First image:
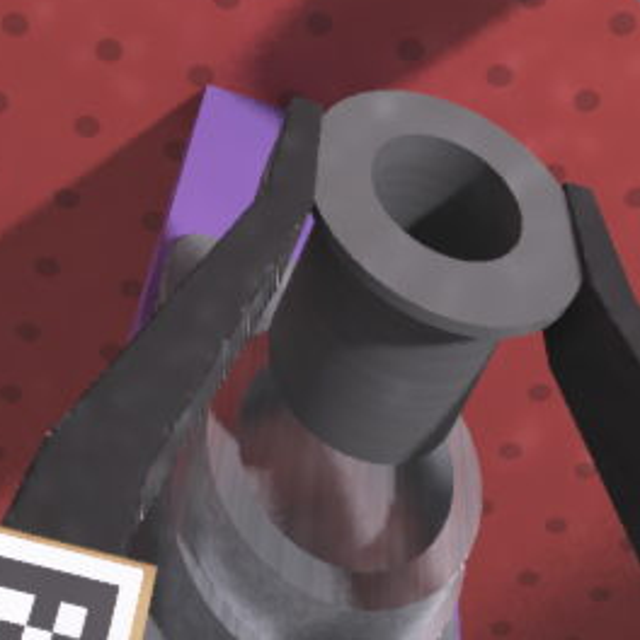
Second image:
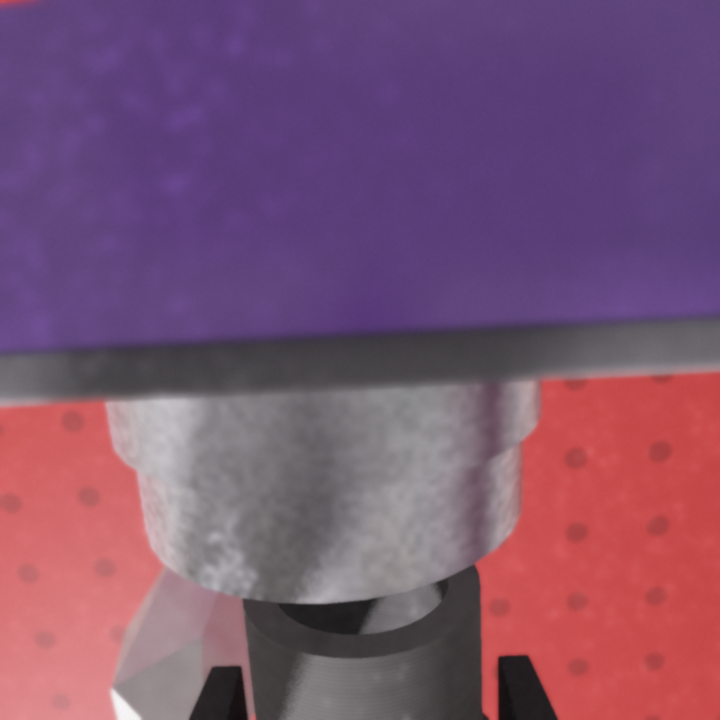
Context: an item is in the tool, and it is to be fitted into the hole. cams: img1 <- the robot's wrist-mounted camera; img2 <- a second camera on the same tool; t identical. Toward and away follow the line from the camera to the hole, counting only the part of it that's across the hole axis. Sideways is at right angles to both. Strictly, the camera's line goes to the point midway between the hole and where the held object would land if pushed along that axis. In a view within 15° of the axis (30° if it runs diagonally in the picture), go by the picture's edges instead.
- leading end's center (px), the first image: (365, 360)
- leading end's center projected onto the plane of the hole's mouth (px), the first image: (334, 425)
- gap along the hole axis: 0.014 m
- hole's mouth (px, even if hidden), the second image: (335, 490)
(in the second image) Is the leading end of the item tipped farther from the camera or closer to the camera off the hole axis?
farther
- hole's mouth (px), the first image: (347, 445)
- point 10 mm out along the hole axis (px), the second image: (340, 562)
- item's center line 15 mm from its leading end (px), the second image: (367, 675)
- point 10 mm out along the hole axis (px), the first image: (369, 399)
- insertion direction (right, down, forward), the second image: [-0.06, -0.96, -0.26]
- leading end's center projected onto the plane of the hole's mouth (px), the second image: (354, 480)
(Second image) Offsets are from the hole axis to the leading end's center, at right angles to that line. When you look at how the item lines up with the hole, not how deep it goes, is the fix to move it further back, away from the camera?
No
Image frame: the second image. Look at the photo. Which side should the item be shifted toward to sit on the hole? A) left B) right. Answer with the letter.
A
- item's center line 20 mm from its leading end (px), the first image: (412, 265)
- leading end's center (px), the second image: (361, 578)
